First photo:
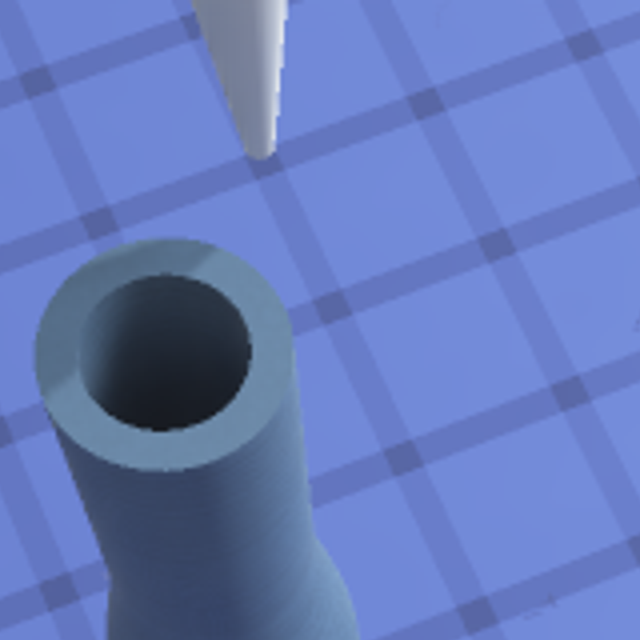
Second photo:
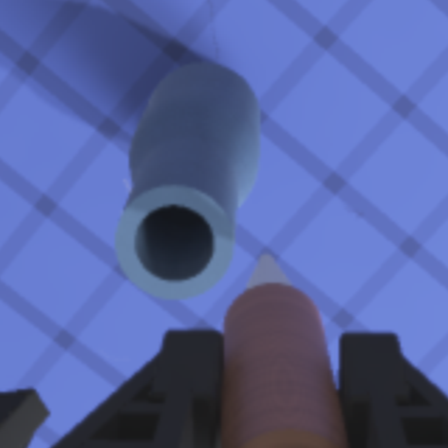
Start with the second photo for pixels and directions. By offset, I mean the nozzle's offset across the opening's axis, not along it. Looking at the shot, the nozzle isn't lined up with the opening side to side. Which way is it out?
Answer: Right
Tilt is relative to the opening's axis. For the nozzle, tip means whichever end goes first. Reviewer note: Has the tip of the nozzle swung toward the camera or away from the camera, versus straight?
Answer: The tip has swung 2.0° away from the camera.
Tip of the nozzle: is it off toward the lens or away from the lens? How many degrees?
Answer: Away from the lens, 2.0°
